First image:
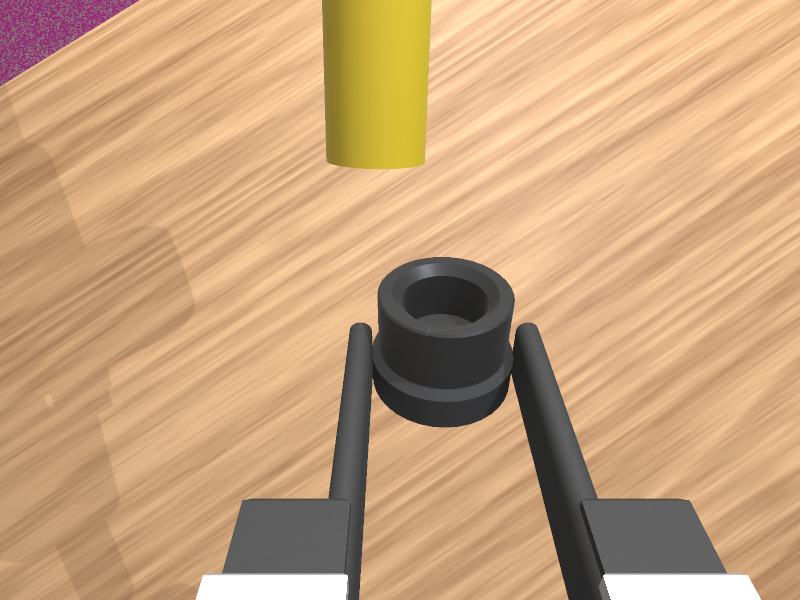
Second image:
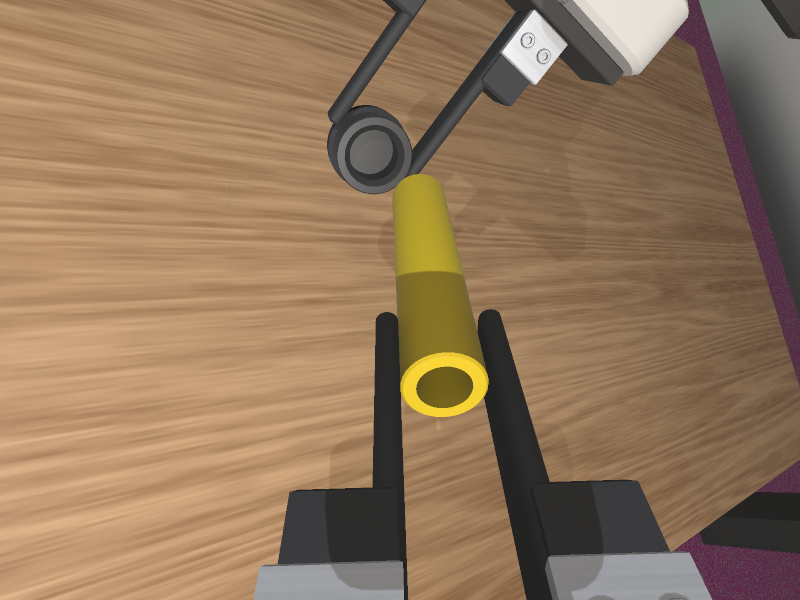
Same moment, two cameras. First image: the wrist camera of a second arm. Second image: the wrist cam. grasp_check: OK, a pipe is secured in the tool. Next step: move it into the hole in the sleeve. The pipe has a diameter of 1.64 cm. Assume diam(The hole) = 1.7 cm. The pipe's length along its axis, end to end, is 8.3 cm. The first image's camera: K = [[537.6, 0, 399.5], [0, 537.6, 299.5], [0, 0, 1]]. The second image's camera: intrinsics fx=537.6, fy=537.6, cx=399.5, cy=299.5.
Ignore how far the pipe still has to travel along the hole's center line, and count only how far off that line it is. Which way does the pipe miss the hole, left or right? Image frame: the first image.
left
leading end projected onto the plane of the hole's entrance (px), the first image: [379, 288]
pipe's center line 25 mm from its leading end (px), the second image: [423, 237]
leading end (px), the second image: [418, 199]
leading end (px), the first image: [375, 161]
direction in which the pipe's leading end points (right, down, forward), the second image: [-0.03, -0.57, 0.82]
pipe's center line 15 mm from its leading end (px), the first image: [376, 62]
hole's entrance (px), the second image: [374, 156]
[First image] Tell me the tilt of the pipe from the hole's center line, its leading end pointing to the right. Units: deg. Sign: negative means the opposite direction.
-1
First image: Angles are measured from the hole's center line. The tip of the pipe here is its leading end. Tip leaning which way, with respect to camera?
Toward the camera.
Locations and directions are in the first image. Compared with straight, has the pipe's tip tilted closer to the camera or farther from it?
Closer to the camera.
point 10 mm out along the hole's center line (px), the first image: [448, 247]
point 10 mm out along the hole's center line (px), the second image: [379, 162]
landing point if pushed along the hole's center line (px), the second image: [402, 180]
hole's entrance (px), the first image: [445, 291]
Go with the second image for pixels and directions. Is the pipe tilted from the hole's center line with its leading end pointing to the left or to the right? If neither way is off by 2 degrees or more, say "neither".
right
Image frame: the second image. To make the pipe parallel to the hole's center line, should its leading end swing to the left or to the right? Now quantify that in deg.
9 degrees left
